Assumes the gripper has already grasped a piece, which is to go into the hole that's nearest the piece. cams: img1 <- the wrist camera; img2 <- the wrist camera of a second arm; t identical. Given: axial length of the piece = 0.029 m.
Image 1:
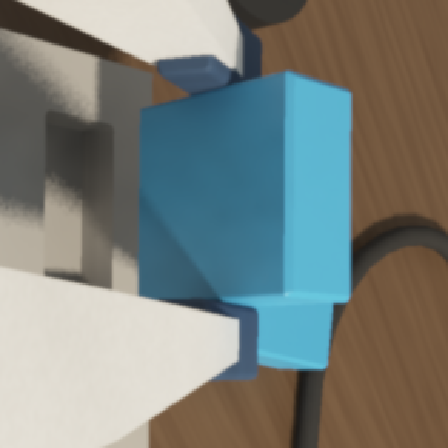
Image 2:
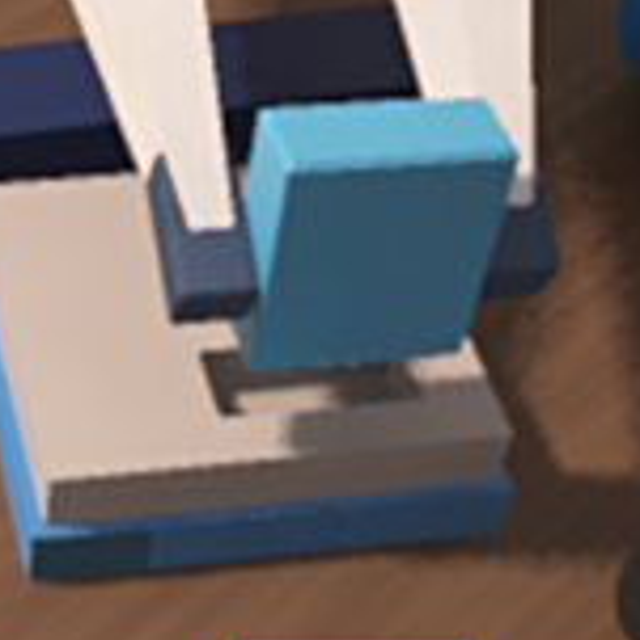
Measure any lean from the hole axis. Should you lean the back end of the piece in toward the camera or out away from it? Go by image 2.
toward
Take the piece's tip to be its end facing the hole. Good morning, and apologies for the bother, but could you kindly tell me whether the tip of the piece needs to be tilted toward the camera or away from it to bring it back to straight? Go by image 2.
Away
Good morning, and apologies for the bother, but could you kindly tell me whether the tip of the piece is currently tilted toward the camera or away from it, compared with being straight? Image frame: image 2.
Toward
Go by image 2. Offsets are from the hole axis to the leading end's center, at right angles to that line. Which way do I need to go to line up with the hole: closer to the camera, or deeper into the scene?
Deeper into the scene.
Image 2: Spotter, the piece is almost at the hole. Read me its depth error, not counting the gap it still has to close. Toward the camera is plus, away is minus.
+5.6 mm
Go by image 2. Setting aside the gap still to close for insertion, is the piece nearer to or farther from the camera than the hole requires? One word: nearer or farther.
nearer
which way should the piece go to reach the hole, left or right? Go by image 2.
left
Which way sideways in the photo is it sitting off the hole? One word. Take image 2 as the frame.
right
